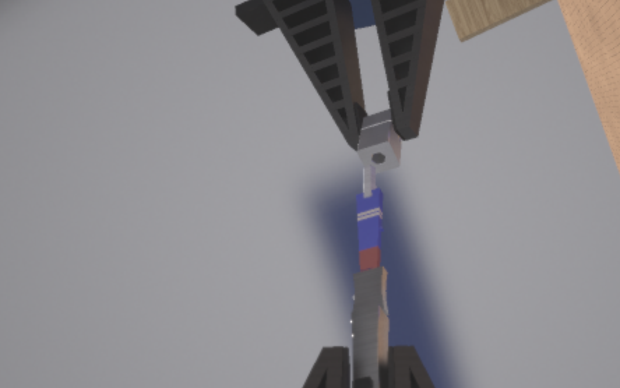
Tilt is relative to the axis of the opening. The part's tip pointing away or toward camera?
toward
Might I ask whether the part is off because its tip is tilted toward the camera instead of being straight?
Yes
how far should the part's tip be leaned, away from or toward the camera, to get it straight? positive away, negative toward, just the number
+3°
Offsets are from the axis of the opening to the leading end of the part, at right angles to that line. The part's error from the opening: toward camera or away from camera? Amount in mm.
Toward camera, 2.3 mm.
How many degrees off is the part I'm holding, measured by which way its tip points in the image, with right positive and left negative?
-6°
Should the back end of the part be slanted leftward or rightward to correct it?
It should be slanted leftward.
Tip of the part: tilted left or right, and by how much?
Left by 6°
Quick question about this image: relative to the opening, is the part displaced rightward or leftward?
It's displaced leftward.
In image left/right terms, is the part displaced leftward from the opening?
Yes
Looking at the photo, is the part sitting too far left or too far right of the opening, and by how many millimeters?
Too far left, 2.6 mm
